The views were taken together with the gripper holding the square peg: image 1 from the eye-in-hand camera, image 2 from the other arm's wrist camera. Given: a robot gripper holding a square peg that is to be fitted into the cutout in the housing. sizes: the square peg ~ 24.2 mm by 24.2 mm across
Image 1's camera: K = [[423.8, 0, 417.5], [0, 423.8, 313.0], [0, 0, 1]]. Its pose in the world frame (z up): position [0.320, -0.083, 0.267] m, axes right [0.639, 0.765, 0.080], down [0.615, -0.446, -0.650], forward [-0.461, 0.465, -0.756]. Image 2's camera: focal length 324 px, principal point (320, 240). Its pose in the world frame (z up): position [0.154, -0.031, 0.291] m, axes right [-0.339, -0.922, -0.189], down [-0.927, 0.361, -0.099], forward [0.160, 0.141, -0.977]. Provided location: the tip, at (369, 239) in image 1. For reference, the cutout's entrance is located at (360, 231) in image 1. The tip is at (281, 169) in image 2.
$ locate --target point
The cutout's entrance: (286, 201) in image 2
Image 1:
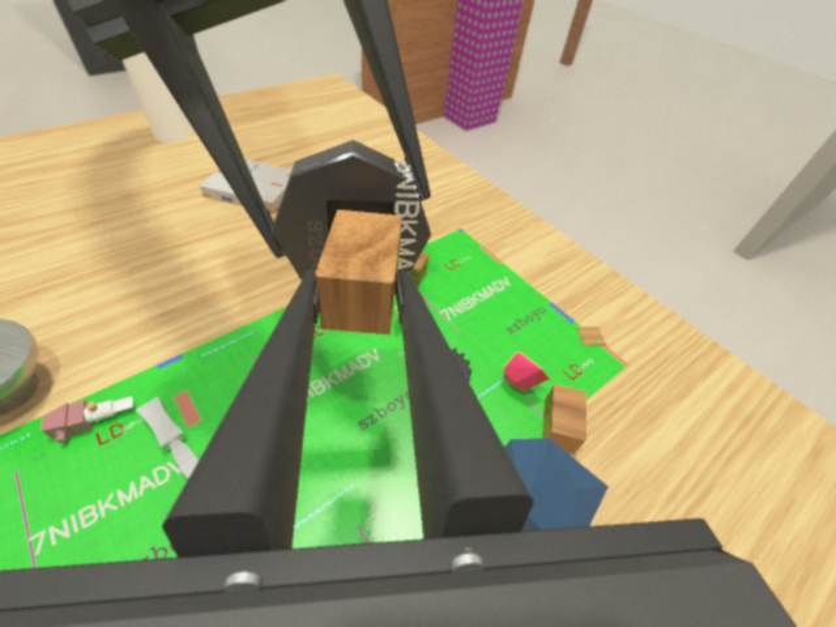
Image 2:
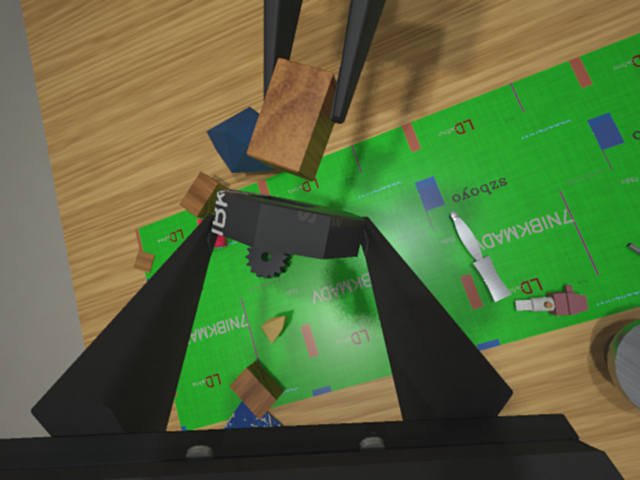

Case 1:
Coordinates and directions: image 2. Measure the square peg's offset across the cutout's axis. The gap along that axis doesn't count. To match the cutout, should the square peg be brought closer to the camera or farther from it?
Farther

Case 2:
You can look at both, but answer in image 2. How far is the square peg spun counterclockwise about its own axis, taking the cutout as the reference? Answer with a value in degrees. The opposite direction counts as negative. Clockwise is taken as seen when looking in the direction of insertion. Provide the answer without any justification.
0

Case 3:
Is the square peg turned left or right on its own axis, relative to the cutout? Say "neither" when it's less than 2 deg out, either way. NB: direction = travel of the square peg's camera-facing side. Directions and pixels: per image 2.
neither

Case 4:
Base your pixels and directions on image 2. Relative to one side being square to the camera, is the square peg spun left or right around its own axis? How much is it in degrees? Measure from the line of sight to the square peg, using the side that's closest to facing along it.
left, 23 deg

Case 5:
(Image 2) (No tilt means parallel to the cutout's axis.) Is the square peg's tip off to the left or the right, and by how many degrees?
The left, 9°

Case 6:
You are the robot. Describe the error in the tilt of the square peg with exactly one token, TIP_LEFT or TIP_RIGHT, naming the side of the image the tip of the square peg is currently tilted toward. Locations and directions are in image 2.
TIP_LEFT
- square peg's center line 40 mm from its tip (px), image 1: (355, 305)
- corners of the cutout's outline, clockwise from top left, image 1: (326, 199), (394, 201), (391, 260), (329, 259)
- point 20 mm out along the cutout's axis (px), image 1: (360, 255)
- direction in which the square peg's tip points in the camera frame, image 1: [0.03, -0.67, 0.74]
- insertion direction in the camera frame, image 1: [-0.11, -0.61, 0.78]
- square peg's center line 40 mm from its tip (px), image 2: (312, 80)
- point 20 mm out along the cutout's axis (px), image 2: (294, 157)
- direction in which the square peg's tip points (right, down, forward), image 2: [-0.34, 0.93, 0.10]
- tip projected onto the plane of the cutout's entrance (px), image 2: (276, 199)
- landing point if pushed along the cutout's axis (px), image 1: (368, 224)
